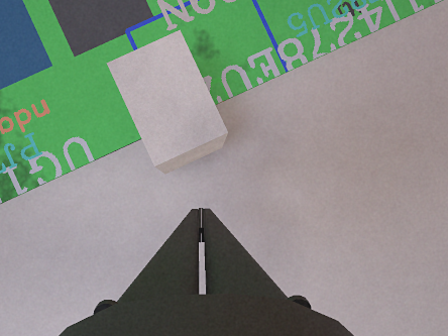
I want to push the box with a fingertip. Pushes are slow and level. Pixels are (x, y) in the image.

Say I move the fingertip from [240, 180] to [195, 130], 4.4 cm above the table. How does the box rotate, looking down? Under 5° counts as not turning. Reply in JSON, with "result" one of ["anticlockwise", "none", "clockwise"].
{"result": "none"}
